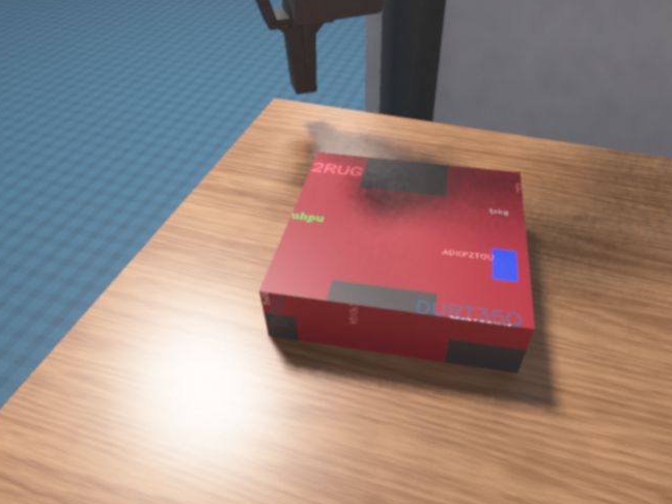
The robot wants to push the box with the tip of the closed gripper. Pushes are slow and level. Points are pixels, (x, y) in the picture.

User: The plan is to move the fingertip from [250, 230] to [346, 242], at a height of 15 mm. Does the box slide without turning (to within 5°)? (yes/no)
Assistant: yes
